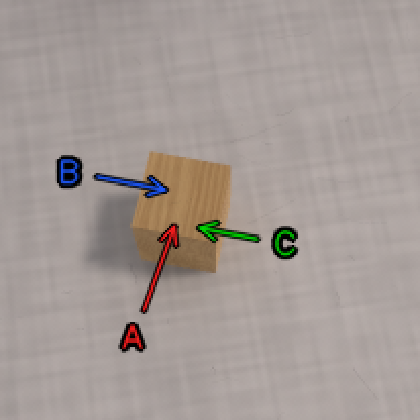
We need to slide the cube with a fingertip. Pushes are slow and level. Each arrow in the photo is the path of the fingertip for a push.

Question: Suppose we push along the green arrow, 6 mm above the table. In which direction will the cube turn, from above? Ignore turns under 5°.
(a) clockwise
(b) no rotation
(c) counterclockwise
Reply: b
